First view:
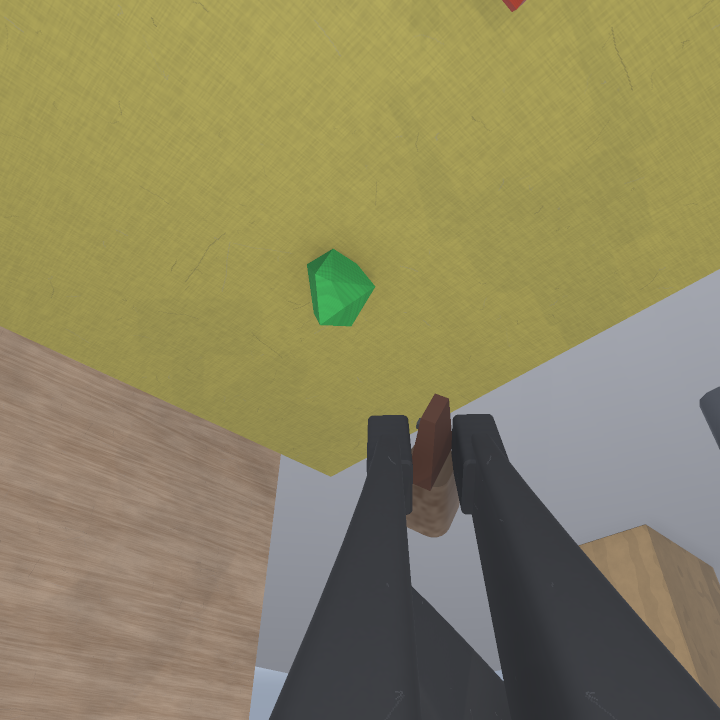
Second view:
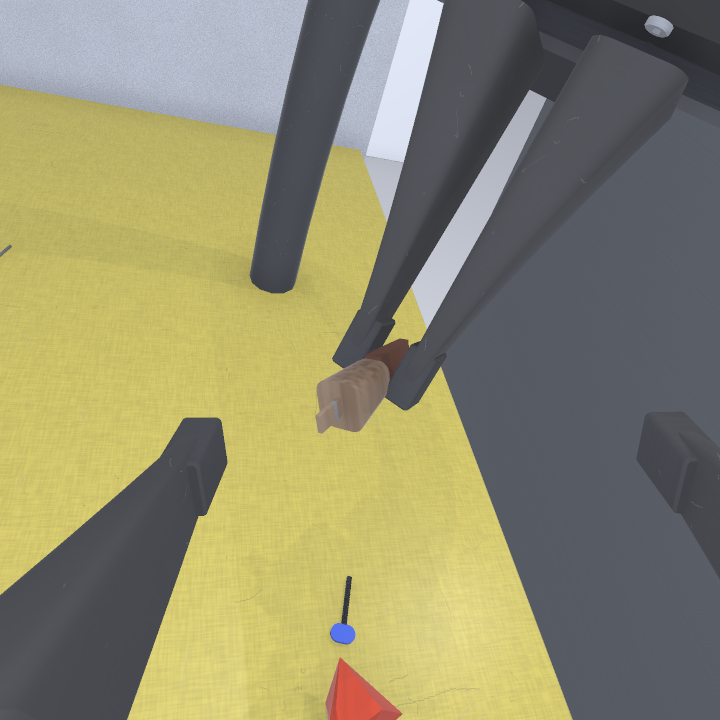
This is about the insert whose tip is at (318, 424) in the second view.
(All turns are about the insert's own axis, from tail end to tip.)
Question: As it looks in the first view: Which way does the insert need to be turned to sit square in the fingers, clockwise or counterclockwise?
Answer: counterclockwise
